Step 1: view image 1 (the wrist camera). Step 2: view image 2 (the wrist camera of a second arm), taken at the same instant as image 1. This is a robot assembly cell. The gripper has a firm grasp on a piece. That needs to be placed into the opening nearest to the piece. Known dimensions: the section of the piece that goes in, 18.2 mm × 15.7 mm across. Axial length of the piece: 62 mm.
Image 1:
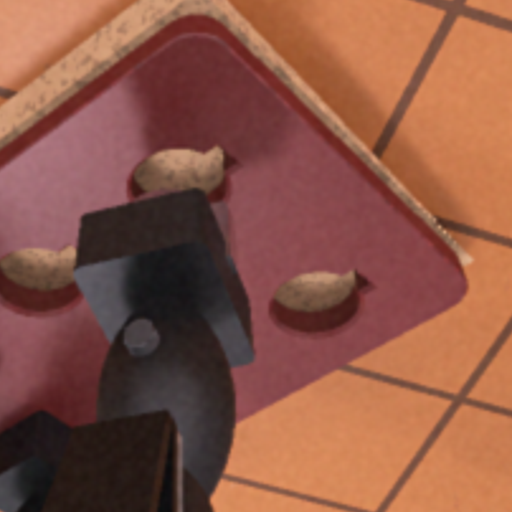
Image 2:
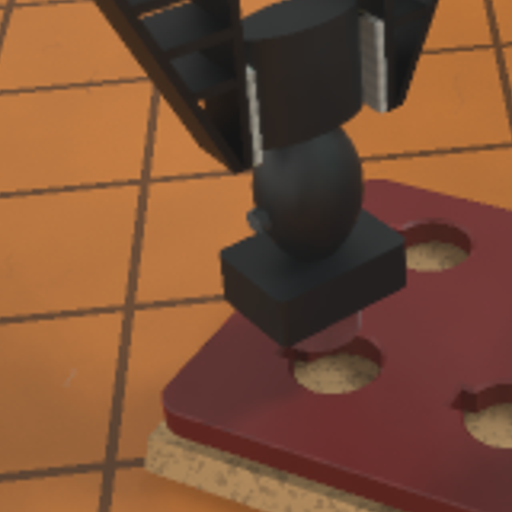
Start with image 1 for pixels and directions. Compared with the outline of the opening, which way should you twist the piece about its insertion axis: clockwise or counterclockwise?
Twist it counterclockwise.
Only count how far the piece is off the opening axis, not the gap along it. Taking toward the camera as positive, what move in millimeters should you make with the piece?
-3 mm
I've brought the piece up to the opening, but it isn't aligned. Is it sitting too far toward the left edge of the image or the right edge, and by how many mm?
The left edge, 2 mm
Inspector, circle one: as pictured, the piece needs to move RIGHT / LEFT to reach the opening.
Right
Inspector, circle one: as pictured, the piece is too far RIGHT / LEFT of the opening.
Left
